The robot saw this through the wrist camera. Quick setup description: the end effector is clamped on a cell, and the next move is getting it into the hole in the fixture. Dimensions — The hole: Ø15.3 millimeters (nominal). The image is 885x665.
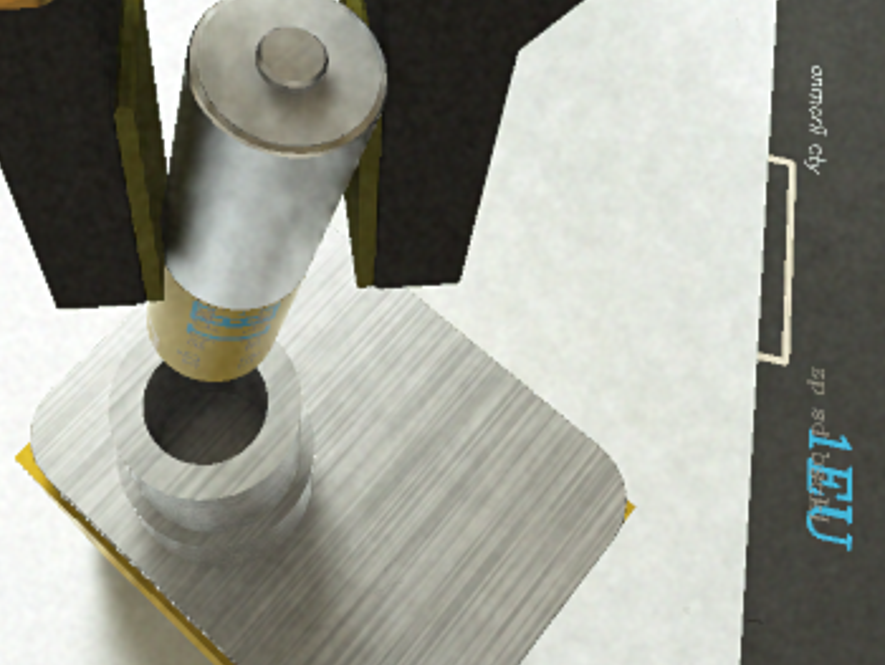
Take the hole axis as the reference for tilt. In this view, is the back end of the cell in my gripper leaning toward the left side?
No
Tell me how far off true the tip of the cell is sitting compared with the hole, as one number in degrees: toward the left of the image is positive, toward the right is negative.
10°
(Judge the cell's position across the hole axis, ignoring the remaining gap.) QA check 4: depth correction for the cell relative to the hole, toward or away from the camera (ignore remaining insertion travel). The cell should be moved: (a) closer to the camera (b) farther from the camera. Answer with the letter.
a
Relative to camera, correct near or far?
Near
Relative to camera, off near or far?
Far
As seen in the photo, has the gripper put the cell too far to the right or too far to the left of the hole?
It has put it too far to the right.
